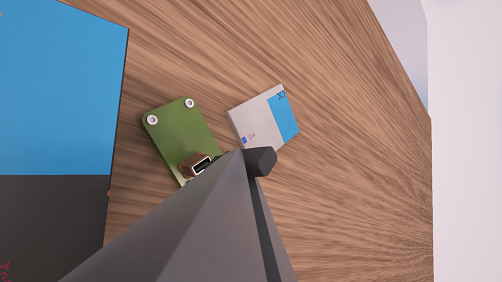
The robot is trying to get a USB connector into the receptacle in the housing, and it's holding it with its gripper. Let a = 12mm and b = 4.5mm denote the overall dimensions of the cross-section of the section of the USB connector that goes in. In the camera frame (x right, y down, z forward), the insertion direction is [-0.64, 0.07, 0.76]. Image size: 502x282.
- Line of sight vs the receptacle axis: 26 deg
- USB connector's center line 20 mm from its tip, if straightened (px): (230,165)
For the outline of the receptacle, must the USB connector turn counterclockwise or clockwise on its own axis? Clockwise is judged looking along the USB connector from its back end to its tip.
Clockwise
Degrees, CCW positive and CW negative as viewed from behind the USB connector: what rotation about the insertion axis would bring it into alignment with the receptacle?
-8°
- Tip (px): (211,164)
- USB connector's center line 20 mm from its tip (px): (234,163)
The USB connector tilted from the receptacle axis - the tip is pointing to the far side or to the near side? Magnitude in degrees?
8 deg to the near side
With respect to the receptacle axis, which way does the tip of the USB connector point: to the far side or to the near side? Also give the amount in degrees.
8 deg to the near side
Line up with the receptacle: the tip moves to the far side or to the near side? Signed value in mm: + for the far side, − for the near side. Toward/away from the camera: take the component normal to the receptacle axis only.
0
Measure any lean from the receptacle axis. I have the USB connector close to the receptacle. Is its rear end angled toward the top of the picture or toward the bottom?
Top
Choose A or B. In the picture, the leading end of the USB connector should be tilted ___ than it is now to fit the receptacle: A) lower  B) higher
B
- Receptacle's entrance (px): (202,165)
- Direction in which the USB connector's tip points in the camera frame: [-0.74, 0.13, 0.66]
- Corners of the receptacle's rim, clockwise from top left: (192,167), (208,156), (211,163), (196,174)
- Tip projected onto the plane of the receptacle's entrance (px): (202,164)
